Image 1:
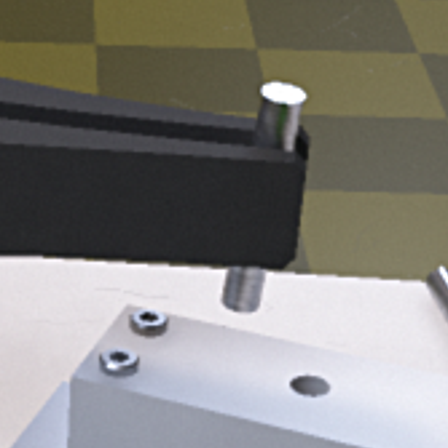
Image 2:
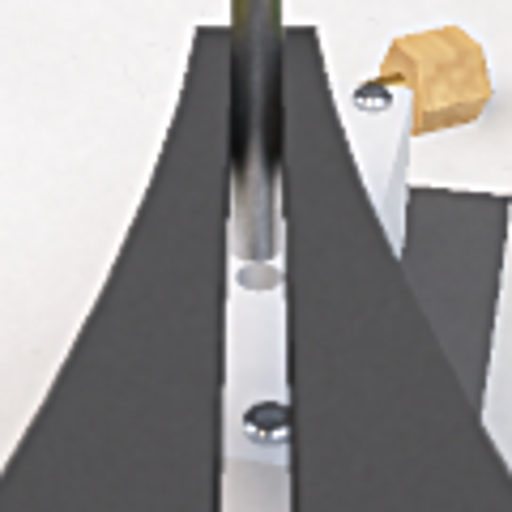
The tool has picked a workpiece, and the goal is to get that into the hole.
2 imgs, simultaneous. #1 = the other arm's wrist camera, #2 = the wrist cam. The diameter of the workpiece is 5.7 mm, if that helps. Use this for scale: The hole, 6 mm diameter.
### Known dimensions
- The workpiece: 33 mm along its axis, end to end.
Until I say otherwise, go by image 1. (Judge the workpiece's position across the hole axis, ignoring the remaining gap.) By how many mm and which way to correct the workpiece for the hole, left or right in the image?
11 mm right

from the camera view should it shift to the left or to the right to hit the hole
to the right

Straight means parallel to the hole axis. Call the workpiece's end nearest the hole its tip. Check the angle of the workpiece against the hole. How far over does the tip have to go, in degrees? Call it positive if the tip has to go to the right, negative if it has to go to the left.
+5°

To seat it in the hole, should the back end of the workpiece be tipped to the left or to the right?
left
